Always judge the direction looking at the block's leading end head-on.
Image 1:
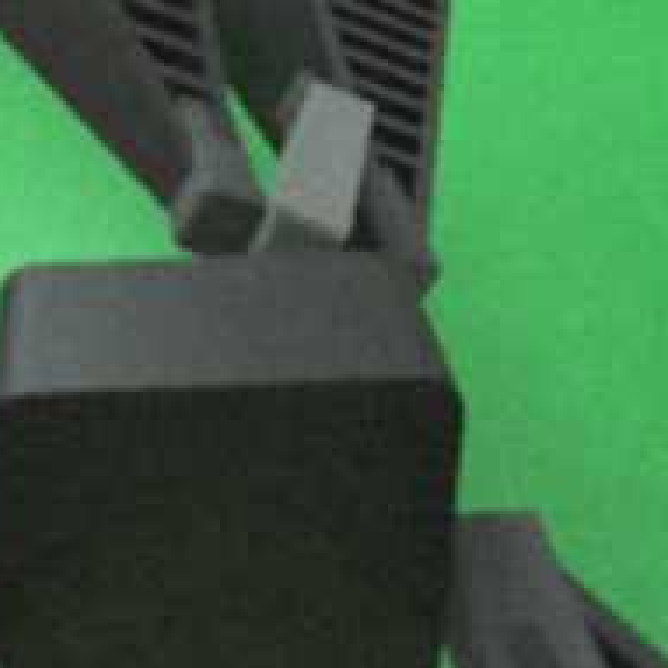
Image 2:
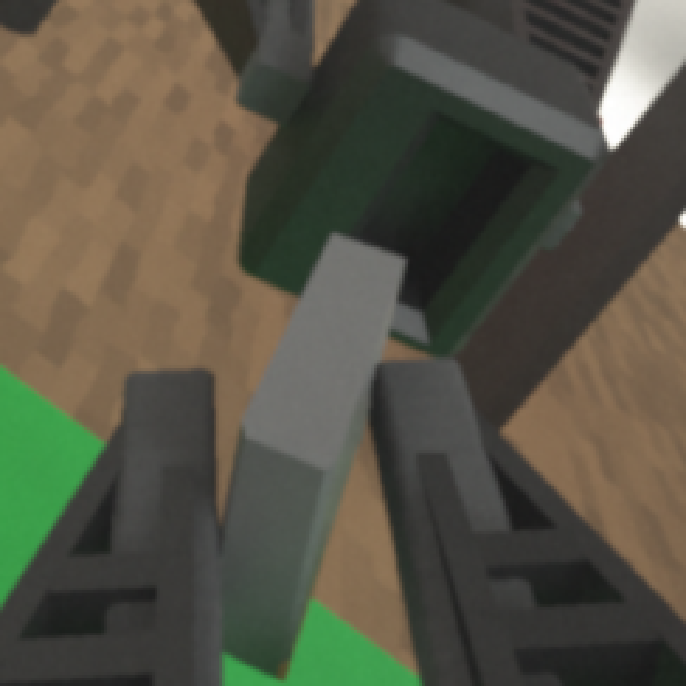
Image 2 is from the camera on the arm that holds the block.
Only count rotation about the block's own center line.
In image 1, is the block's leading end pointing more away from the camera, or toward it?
toward
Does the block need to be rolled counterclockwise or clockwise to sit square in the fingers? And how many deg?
10 degrees clockwise
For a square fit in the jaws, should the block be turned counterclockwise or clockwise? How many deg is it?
10 degrees clockwise
